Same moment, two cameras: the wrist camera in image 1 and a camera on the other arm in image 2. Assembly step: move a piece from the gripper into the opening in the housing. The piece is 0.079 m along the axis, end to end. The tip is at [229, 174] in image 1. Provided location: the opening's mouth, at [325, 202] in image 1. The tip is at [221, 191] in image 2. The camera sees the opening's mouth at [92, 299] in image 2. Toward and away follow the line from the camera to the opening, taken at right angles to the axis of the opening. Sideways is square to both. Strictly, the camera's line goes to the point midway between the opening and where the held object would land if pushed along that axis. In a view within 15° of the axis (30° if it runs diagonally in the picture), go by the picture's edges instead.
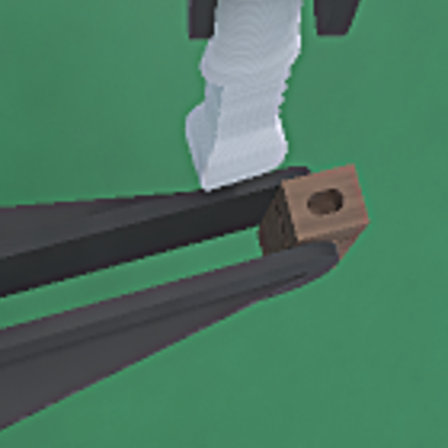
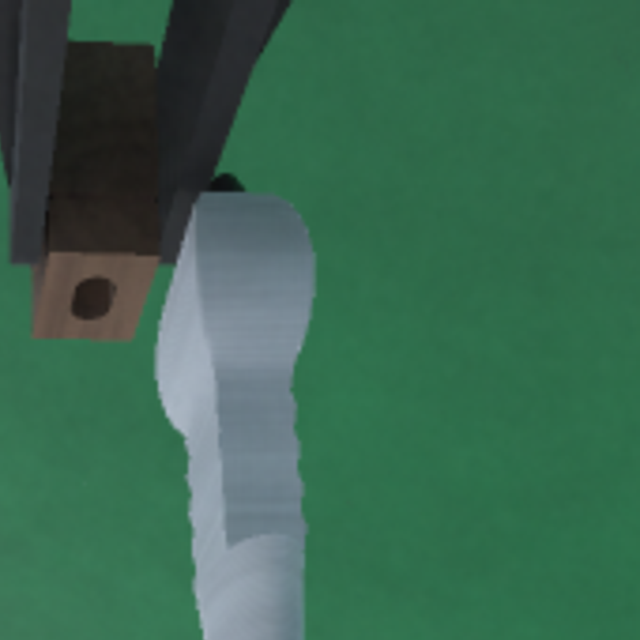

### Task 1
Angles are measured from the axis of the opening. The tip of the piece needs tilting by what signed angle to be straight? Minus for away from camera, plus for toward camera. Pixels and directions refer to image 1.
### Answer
+4°

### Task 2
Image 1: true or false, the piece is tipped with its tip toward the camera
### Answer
false

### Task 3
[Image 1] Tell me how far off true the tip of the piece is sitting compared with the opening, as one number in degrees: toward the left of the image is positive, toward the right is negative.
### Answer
-4°

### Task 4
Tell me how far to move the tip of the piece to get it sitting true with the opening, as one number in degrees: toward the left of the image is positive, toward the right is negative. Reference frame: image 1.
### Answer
4°
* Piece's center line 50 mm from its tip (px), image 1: [251, 49]
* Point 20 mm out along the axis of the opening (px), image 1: [352, 160]
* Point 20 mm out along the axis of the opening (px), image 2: [95, 444]
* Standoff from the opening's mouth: 0.4 mm
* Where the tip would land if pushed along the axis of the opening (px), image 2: [220, 188]
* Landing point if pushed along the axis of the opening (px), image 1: [228, 175]

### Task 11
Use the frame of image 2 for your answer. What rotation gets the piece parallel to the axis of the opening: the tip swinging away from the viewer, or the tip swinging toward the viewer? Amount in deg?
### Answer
Toward, 6 degrees

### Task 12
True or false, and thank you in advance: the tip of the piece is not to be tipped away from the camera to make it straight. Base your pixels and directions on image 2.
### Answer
True
